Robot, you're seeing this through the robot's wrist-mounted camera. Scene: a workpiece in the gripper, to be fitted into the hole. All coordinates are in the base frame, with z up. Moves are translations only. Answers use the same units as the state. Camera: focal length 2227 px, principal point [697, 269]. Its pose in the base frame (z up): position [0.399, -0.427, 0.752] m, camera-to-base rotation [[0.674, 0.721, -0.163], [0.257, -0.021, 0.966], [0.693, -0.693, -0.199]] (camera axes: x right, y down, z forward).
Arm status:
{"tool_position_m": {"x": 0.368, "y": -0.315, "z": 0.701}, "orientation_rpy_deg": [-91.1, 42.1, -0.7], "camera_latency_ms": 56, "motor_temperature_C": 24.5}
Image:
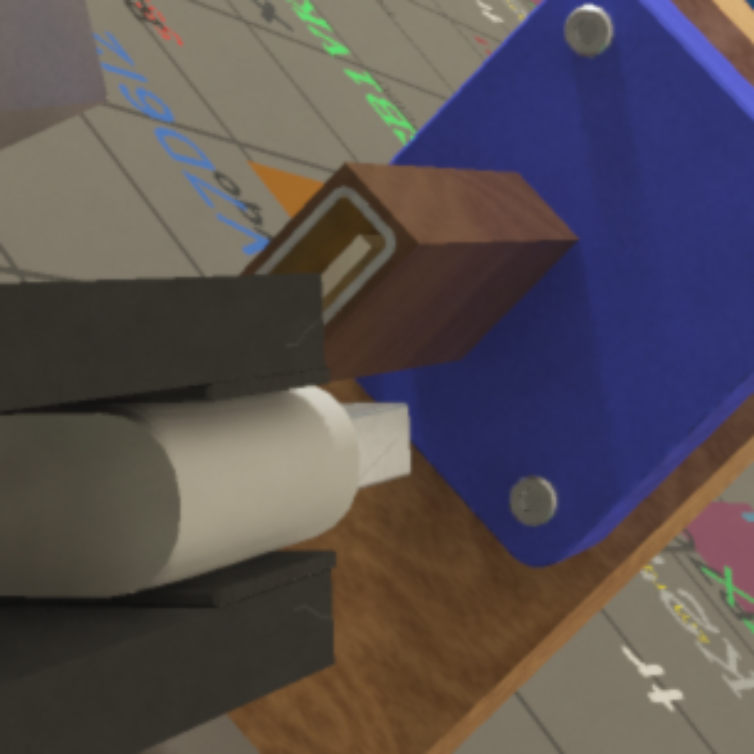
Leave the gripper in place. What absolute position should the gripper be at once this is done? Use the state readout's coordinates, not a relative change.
{"x": 0.368, "y": -0.315, "z": 0.701}
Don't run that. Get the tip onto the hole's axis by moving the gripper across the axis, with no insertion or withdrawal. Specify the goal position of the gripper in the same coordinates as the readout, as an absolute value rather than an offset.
{"x": 0.353, "y": -0.315, "z": 0.699}
